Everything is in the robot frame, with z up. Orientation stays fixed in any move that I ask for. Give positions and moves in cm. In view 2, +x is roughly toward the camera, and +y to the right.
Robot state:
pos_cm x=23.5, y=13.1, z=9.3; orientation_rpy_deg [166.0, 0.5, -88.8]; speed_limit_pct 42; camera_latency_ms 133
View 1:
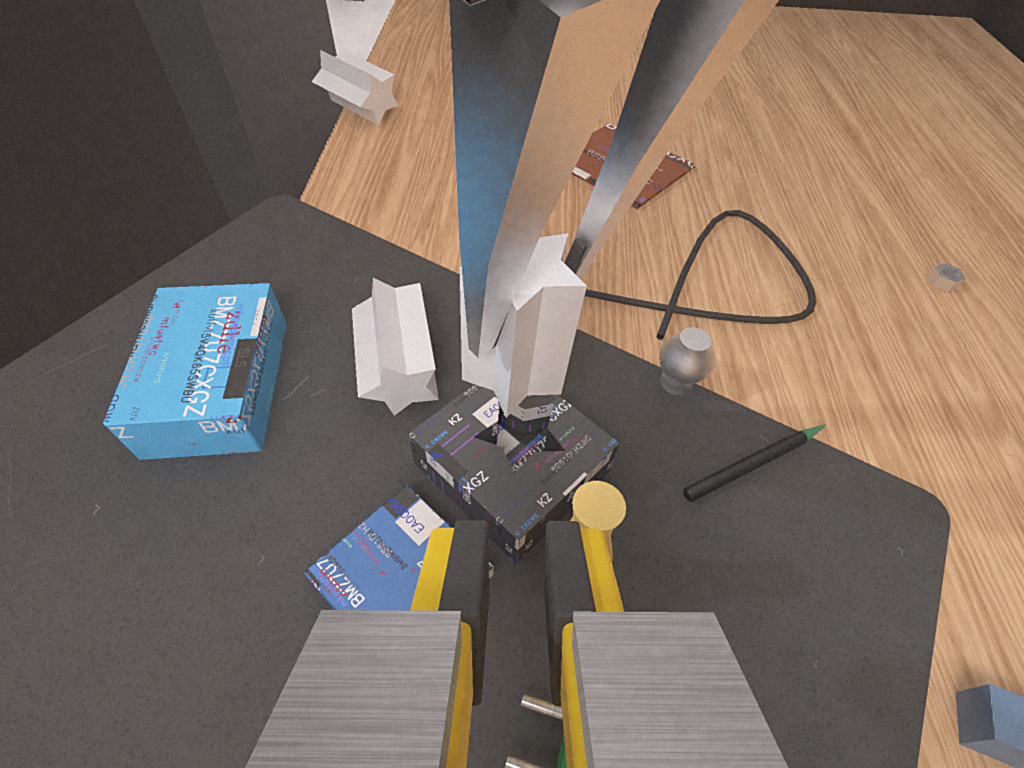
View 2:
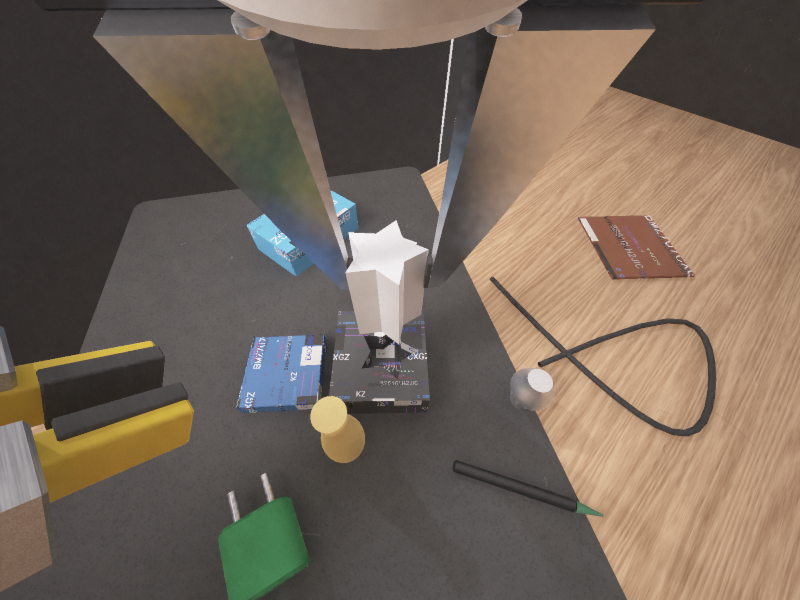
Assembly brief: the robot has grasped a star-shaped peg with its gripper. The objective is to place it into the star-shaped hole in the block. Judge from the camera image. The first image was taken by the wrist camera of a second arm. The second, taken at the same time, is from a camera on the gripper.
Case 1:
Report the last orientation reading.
[166.0, 0.5, -88.8]

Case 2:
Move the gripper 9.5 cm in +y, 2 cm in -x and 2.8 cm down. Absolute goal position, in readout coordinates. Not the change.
x=21.5, y=22.6, z=6.5

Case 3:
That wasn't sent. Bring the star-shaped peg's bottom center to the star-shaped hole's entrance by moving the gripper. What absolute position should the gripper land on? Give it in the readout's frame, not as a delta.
x=24.2, y=13.0, z=5.9
